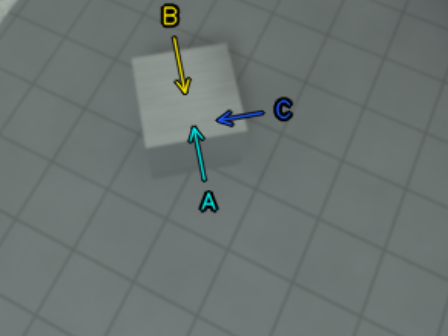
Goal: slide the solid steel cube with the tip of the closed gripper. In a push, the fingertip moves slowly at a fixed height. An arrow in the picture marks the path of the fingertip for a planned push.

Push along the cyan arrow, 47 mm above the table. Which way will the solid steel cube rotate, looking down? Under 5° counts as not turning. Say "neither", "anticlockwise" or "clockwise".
neither
